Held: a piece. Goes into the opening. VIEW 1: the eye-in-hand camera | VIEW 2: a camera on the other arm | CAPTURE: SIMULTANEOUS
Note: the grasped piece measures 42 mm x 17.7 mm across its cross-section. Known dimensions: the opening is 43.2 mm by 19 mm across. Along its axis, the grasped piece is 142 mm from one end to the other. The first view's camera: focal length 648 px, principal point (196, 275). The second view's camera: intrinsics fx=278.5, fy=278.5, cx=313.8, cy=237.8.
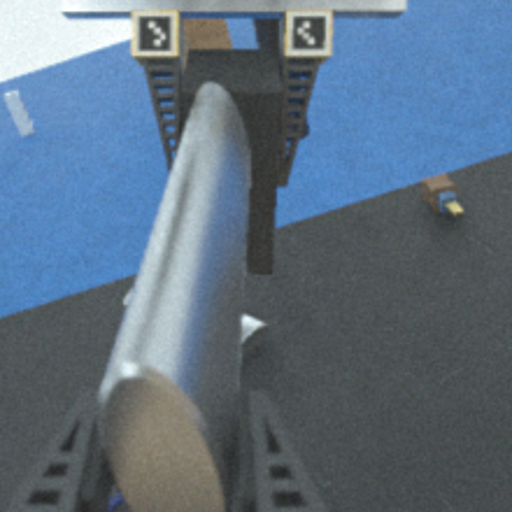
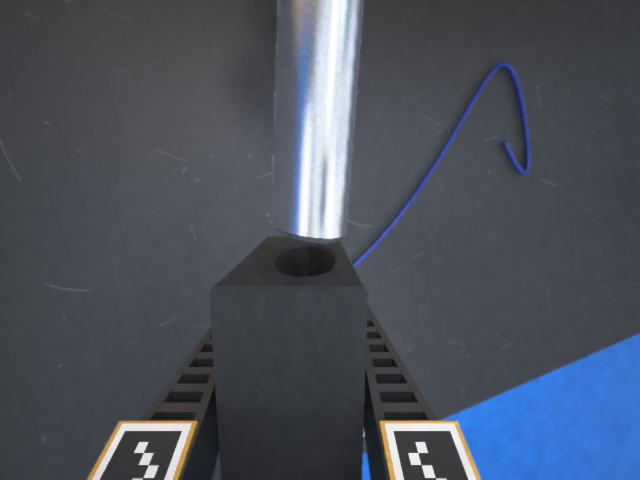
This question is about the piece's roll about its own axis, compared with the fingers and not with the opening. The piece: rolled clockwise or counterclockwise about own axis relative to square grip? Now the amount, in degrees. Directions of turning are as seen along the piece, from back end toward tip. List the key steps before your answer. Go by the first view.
Across its tip, its midline runs from (200, 148) to (244, 139)
Square in the fingers, that would run from (199, 143) to (244, 144)
So it's rolled about 13° counterclockwise
=> 13° counterclockwise

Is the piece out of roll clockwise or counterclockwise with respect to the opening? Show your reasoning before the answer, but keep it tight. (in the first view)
Across its tip, its midline runs from (200, 148) to (244, 139)
Matched to the opening, that would run from (199, 143) to (244, 144)
So it's rolled about 13° counterclockwise
=> Counterclockwise

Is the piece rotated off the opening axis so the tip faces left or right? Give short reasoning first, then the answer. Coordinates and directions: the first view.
Tip at (222, 143)
50 mm back along its center line: (211, 208)
If it were straight, that would be at (221, 208)
The difference has a component of 10.4 px left
At about 3.73 px/mm, that's 10.4 / 3.73 = 2.8 mm
Its back end leans asin(2.8 / 50) = 3° that way, so its tip points right
=> Right

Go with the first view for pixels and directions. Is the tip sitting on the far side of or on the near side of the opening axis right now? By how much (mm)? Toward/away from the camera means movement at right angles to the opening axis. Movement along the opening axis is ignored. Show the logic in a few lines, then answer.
The first view: tip at (222, 143), opening at (222, 174)
The second view: tip at (304, 229), opening at (305, 256)
Let g be the gap along the axis, d the offset away from the first view's camera, and s the offset to the right in the first view
s ≈ -0.2 mm
In the first view it looks -10.1 mm out along the axis: 0.38 g + 0.92 d = -10.1
In the second view it looks 7.1 mm out along the axis: 0.97 g + 0.22 d + 0.01 s = 7.1
Solving: g = 10.8 mm, d = -15.4 mm
=> 15.4 mm to the near side
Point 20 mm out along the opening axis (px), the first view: (222, 197)
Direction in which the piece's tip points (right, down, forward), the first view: [0.09, -0.52, 0.85]
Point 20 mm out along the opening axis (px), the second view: (305, 194)
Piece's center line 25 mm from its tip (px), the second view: (309, 130)
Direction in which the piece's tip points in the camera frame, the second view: [-0.06, 0.99, 0.16]
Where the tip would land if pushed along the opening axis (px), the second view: (305, 269)
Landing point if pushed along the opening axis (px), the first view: (222, 132)
